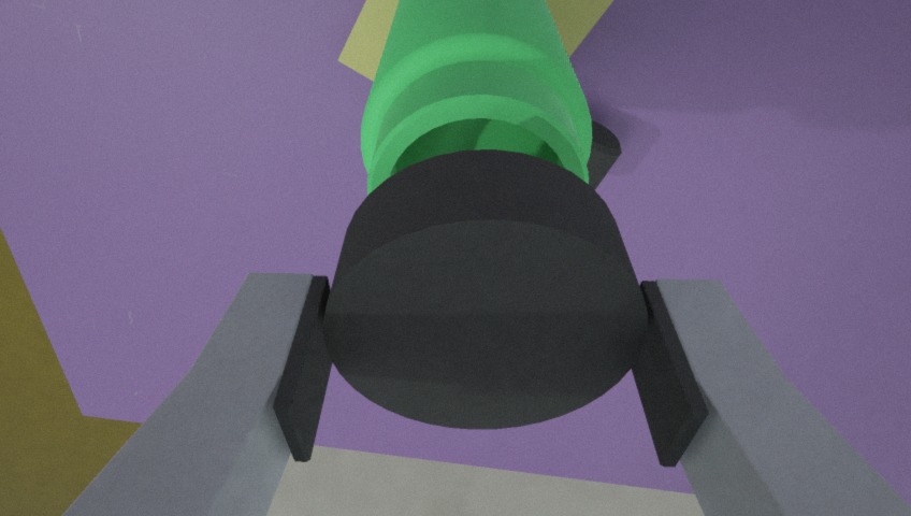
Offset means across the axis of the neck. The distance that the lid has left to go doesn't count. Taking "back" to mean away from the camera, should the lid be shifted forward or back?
forward
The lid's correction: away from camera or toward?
Toward the camera.
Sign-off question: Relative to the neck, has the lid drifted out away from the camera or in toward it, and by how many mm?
Out away from the camera, 3.3 mm
